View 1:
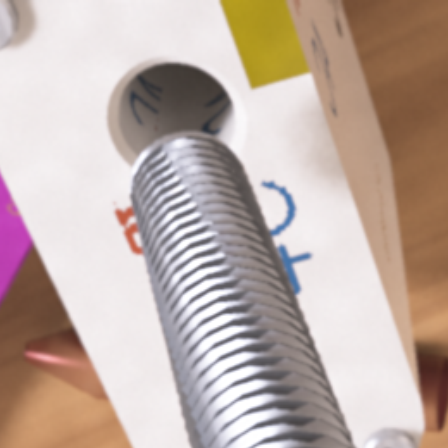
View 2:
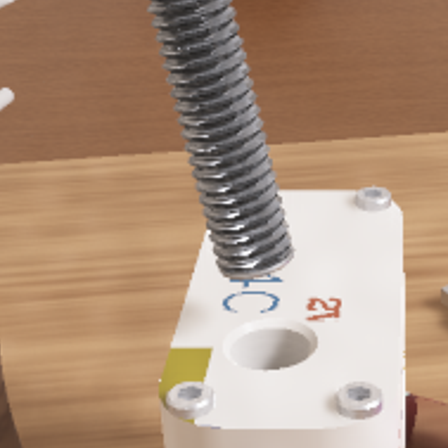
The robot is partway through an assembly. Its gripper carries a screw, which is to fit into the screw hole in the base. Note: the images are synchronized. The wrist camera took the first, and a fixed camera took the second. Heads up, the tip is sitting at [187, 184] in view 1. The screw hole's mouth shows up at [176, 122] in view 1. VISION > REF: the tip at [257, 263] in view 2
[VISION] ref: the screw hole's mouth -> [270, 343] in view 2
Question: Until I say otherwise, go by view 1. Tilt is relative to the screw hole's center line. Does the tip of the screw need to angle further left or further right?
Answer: Further right
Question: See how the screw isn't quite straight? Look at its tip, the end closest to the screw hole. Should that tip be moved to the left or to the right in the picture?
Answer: Right
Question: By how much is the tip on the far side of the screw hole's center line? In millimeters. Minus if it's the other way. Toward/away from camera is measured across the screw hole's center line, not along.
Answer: 0.6
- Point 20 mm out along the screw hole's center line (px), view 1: [164, 205]
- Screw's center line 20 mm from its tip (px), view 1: [218, 279]
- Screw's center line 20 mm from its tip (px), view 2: [225, 139]
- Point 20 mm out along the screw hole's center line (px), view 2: [262, 227]
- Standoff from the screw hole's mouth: 13.2 mm
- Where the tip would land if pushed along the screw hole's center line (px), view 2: [262, 338]
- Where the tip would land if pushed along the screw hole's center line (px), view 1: [194, 131]
